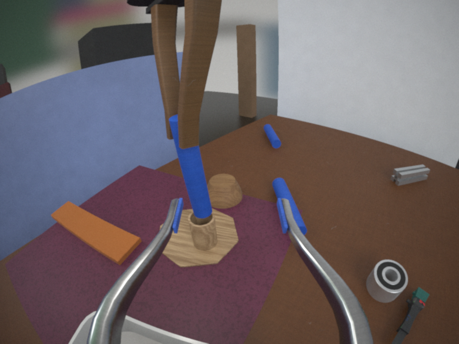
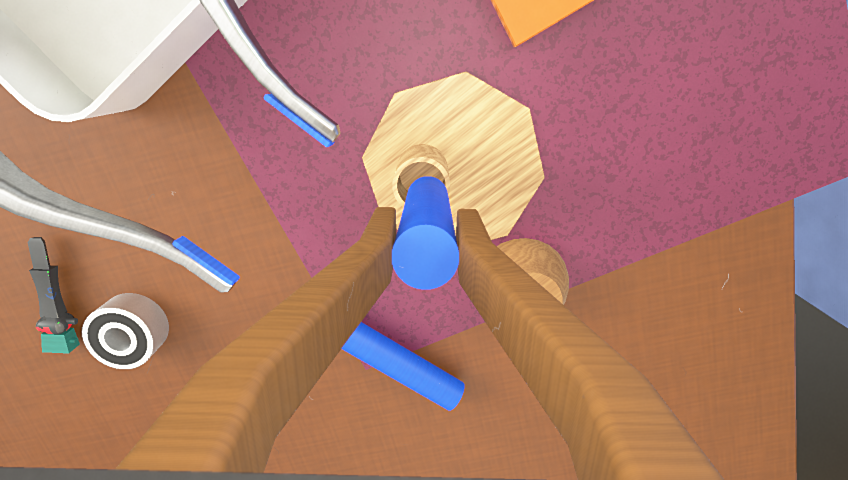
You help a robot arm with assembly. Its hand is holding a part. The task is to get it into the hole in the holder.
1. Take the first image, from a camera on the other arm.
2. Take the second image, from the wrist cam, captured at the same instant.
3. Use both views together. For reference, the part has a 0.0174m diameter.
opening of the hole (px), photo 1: (201, 217)
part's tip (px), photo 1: (203, 211)
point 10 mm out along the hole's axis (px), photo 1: (200, 209)
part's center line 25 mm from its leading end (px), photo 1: (197, 190)
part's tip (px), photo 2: (427, 196)
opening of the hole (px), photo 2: (421, 185)
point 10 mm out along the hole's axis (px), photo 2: (420, 191)
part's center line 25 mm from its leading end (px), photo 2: (427, 207)
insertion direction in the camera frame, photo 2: [0.01, -0.34, 0.94]
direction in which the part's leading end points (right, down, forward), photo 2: [0.01, -0.25, 0.97]
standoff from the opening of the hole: 2.8 mm
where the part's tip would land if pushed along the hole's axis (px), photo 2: (427, 194)
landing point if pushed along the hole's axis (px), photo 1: (203, 213)

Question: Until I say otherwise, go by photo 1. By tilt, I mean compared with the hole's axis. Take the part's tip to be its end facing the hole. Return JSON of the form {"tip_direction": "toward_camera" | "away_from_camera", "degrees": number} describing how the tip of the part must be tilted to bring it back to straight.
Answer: {"tip_direction": "toward_camera", "degrees": 2.3}

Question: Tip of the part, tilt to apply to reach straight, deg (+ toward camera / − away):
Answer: 2.3°

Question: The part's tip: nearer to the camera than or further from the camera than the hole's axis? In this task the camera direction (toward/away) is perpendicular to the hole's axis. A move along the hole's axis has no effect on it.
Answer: further

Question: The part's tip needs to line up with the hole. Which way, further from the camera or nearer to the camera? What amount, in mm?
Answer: 4.2 mm nearer
